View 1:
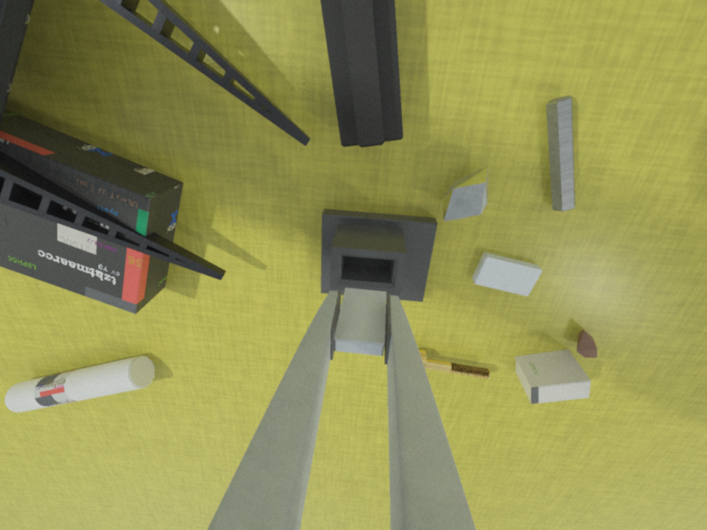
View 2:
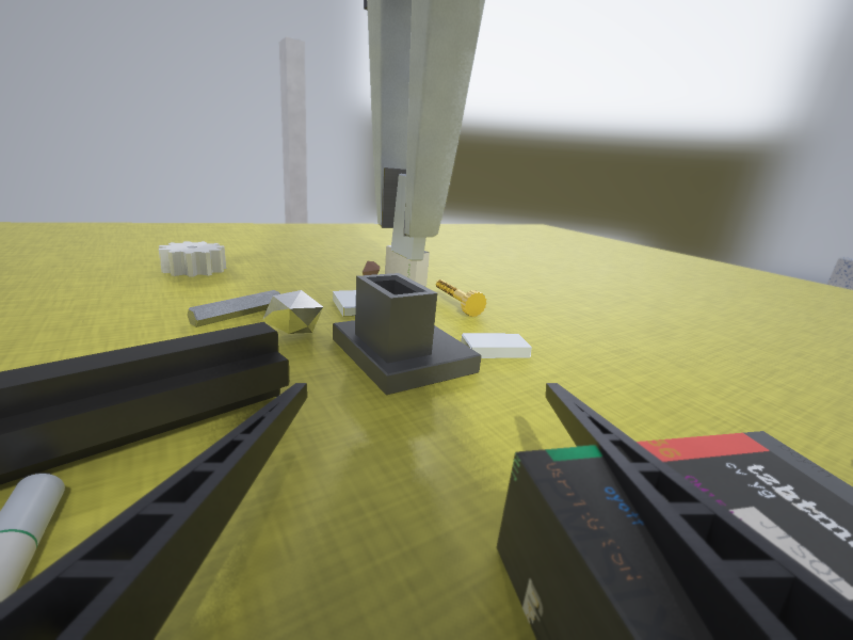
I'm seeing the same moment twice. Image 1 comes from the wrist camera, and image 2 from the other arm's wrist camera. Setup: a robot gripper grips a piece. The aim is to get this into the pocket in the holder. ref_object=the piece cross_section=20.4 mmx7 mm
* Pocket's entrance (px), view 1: (366,271)
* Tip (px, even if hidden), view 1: (365,294)
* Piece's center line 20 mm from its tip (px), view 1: (362,319)
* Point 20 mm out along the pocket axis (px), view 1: (365,291)
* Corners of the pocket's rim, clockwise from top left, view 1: (341,257), (394,261), (391,285), (340,281)
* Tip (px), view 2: (406,256)
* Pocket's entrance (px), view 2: (395,284)
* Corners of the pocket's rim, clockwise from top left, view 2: (370,278), (394,276), (421,290), (396,293)
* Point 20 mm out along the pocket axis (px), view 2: (397,244)
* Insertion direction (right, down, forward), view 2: [-0.09, 0.93, 0.35]
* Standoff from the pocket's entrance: 14.2 mm
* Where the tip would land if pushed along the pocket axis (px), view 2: (404,283)
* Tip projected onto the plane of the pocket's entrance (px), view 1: (366,280)
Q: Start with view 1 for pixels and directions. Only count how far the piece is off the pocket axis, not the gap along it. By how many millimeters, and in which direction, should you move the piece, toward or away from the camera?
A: 5.4 mm toward the camera
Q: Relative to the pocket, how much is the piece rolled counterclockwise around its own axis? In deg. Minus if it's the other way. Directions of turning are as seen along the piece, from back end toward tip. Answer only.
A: 0
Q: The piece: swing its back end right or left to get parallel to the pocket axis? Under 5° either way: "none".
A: none
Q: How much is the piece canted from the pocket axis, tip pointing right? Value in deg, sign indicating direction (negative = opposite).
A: 2
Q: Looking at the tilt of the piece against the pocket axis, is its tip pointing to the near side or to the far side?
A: Near side
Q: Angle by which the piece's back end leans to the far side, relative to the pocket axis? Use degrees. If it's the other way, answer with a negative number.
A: 2
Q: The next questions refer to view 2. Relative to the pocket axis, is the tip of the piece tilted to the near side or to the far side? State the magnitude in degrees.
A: 0°
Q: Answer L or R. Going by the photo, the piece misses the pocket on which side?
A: R
